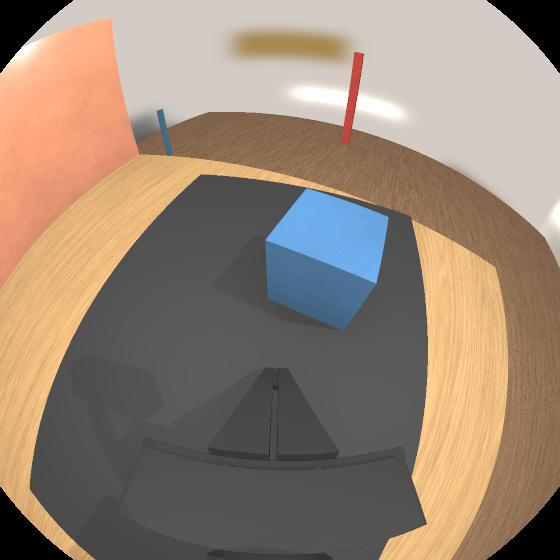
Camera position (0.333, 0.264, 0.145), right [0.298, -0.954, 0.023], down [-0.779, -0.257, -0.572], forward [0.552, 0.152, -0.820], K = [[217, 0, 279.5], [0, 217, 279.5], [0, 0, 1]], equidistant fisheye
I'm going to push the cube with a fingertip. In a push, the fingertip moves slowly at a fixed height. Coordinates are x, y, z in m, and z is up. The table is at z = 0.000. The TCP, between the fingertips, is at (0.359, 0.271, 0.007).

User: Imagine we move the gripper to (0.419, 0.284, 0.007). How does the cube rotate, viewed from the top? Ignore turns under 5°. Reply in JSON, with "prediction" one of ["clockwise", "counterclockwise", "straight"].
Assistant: {"prediction": "clockwise"}
